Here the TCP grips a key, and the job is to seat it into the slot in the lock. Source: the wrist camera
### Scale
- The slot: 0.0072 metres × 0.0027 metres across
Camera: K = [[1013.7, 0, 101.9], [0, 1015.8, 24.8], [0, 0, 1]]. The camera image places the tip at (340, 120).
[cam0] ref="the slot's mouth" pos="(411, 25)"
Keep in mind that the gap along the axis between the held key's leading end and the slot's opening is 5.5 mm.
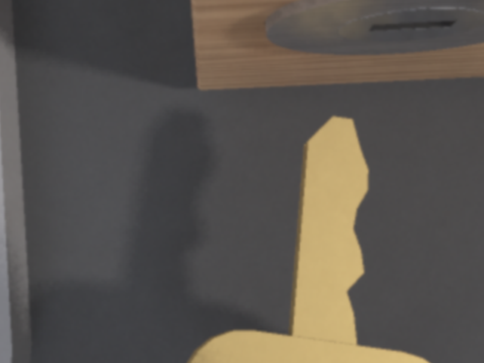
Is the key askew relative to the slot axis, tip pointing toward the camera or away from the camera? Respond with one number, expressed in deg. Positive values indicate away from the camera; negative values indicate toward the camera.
6
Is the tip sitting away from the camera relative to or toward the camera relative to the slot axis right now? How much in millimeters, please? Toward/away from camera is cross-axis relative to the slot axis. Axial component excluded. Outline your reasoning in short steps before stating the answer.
Tip at (340, 120), slot at (411, 25)
Gap along the axis ≈ 5.5 mm
Pushed straight in, it lands at (335, 69)
Its miss has a component of 37.4 px away from the camera
Scale that way ≈ 1.98 px/mm
Offset = 37.4 / 1.98 = 18.9 mm
So: Away, 18.9 mm
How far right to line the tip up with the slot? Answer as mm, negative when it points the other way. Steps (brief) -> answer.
Tip at (340, 120), slot at (411, 25)
Gap along the axis ≈ 5.5 mm
Pushed straight in, it lands at (335, 69)
Its miss has a component of 79.1 px left
Scale that way ≈ 10.53 px/mm
Offset = 79.1 / 10.53 = 7.5 mm
So: 7.5
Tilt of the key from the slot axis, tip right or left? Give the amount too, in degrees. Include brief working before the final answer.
Tip at (340, 120)
20 mm back along its center line: (326, 313)
If it were straight, that would be at (356, 315)
The difference has a component of 29.6 px left
At about 10.07 px/mm, that's 29.6 / 10.07 = 2.9 mm
Its tail end leans asin(2.9 / 20) = 8° that way, so its tip points right
So: Right, 8°
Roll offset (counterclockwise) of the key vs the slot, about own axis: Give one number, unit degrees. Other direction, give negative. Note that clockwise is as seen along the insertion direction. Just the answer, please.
-6
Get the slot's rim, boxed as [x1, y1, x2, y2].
[368, 19, 457, 31]
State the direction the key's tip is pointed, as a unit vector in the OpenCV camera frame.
[0.14, -0.95, 0.28]
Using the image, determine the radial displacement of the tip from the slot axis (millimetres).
20.4 mm
